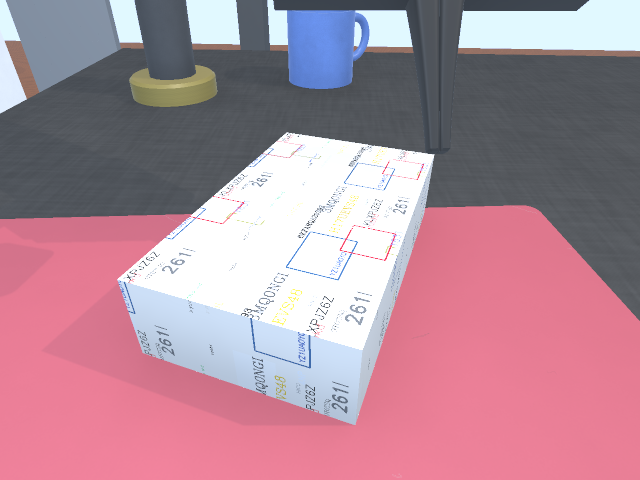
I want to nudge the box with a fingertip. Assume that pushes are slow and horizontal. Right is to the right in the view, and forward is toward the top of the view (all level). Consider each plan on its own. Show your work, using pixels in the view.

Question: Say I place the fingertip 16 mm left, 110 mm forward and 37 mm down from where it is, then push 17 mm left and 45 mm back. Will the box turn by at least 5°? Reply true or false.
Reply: Center of mass: (311, 238)
Path: (367, 135) to (345, 164)
The line of the push goes through the center of mass.
That leaves almost no lever to turn it.
Answer: false

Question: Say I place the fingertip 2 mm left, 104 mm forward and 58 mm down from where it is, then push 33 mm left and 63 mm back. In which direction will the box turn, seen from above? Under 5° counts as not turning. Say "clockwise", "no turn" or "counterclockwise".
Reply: Center of mass: (311, 238)
Path: (386, 168) to (341, 217)
Looking along the push, its line passes 2 mm left of the center of mass.
That leaves almost no lever to turn it.
Answer: no turn

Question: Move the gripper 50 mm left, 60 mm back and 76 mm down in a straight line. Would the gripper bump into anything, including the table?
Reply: Path of the gripper's tip: (437, 152) to (312, 394)
Height above the table: 74 mm to -2 mm
After 45 mm, a finger hits the box at (388, 249).
Answer: Yes
